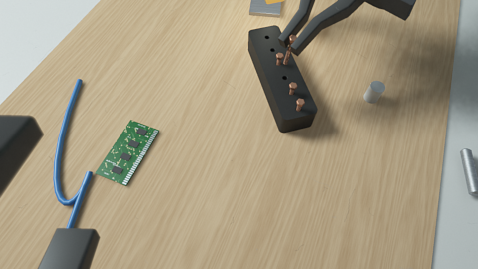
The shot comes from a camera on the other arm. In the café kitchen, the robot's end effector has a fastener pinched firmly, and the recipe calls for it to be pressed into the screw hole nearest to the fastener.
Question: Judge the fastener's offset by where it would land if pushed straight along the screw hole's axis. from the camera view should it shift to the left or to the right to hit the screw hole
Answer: to the right
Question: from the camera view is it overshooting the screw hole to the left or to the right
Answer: to the left
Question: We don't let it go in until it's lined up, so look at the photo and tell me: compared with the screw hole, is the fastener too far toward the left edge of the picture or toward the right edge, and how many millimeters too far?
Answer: Toward the left edge, 2.1 mm
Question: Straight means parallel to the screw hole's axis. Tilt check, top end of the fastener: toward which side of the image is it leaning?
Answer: Right
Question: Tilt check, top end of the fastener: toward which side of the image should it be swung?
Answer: Left
